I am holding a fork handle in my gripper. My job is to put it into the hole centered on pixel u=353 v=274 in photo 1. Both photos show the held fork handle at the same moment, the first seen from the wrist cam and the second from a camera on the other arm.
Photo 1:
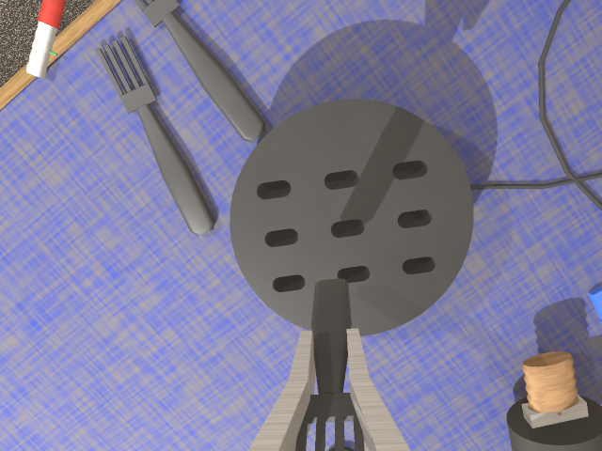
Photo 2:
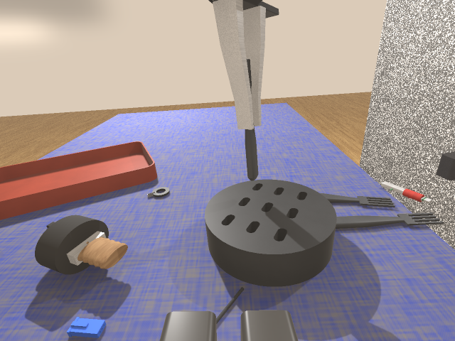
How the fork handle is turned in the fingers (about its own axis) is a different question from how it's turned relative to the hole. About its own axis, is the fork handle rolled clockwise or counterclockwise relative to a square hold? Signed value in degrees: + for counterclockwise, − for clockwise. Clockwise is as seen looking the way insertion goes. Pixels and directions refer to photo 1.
2
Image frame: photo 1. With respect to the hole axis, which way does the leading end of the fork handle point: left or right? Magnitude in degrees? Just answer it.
5° right
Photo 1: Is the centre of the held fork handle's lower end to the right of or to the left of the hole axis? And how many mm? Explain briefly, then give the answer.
Leading end at (331, 283), hole at (353, 274)
Gap along the axis ≈ 22.3 mm
Pushed straight in, it lands at (329, 268)
Its miss has a component of 22.2 px left
Scale that way ≈ 1.83 px/mm
Offset = 22.2 / 1.83 = 12.1 mm
Final answer: 12.1 mm left
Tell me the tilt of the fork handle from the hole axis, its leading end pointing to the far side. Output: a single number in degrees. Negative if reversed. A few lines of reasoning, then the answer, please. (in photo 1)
Leading end at (331, 283)
50 mm back along its center line: (331, 339)
If it were straight, that would be at (340, 328)
The difference has a component of 8.8 px to the far side
At about 2.39 px/mm, that's 8.8 / 2.39 = 3.7 mm
Its rear end leans asin(3.7 / 50) = 4° that way, so its leading end points to the near side
Final answer: -4
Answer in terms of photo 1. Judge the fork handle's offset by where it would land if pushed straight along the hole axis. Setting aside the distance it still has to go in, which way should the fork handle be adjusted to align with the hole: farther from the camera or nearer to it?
Farther
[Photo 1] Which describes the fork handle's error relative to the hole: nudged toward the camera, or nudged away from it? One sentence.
It's nudged toward the camera.
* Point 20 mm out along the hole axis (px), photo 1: (358, 287)
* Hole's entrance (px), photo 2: (244, 201)
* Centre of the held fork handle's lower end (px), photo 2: (253, 179)
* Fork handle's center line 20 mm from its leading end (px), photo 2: (252, 161)
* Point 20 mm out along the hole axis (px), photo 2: (243, 185)
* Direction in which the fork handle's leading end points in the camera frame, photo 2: [0.10, 0.94, 0.32]
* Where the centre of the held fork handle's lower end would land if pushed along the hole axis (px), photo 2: (253, 197)
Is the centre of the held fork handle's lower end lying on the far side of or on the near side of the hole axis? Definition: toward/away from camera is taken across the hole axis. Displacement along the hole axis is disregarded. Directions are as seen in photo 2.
Far side
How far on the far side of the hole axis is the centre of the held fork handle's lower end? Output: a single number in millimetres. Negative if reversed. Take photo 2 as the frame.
9.3
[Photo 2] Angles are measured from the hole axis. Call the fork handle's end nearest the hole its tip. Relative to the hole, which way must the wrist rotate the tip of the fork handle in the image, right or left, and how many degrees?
Left, 2 degrees
